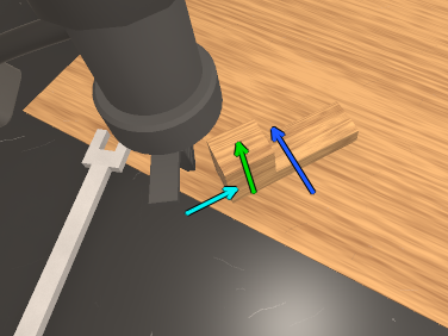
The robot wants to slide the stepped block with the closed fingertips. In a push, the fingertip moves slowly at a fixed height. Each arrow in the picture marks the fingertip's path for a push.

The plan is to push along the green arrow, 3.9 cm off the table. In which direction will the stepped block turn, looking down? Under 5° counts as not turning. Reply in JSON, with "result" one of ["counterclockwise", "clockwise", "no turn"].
{"result": "clockwise"}
